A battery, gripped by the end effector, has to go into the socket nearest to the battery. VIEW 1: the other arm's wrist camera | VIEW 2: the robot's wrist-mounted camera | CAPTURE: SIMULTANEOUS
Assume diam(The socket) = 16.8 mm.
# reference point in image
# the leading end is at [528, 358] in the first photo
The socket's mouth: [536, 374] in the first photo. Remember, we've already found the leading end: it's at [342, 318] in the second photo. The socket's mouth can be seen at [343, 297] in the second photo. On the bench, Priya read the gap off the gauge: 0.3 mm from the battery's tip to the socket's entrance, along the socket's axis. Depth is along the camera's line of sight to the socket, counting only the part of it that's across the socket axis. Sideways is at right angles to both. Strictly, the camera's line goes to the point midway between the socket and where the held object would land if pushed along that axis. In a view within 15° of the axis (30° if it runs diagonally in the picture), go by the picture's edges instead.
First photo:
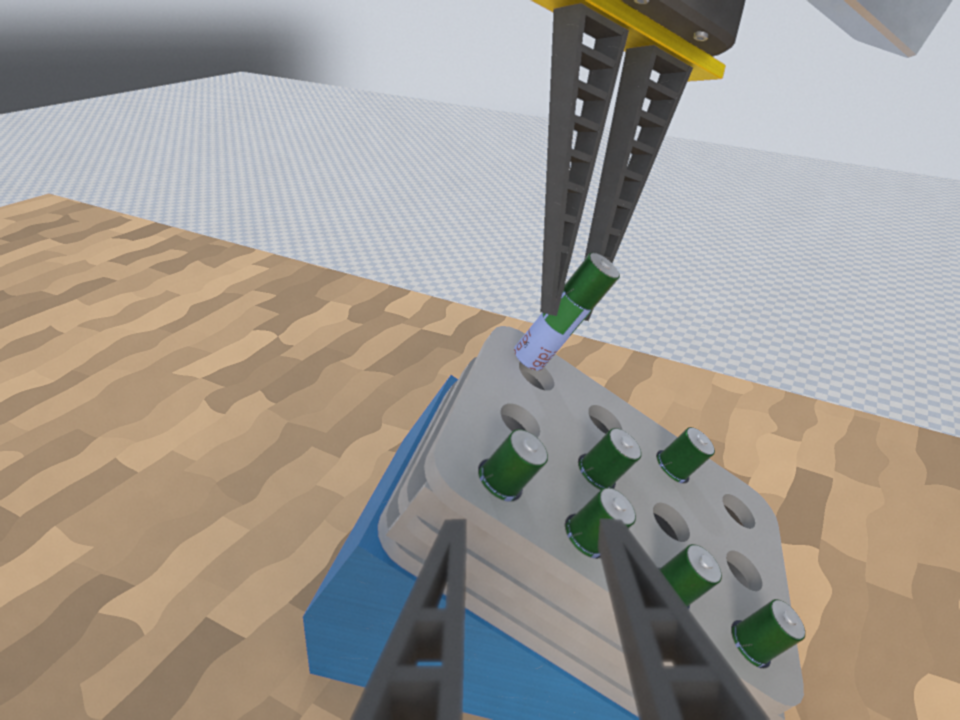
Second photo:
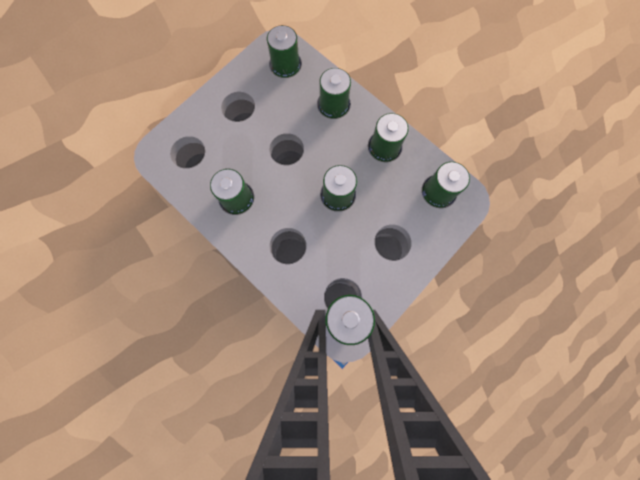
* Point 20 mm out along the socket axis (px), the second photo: [346, 294]
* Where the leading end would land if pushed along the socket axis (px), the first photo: [528, 358]
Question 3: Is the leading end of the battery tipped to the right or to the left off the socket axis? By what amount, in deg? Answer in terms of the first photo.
Left, 1°
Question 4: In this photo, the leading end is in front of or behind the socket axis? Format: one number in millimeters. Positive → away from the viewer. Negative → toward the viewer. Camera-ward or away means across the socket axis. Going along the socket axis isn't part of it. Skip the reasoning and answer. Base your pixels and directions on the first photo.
5.7
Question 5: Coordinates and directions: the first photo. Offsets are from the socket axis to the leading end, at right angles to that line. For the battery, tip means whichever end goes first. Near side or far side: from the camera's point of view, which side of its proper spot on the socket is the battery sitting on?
Far side
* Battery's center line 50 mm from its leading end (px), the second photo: [350, 319]
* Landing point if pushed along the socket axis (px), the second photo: [342, 318]
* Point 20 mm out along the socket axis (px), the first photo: [565, 339]
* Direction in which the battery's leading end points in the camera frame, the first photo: [-0.52, 0.67, 0.53]
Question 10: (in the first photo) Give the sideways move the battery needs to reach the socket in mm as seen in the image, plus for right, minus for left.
+6.7 mm
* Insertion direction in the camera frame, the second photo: [0.00, 0.21, 0.98]
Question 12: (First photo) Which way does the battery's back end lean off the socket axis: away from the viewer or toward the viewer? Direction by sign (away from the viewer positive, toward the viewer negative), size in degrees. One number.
1
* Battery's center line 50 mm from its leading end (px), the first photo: [604, 265]
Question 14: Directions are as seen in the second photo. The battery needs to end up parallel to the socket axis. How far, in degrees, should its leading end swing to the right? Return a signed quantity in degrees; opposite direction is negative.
-1
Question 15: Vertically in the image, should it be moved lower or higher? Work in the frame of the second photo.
Higher
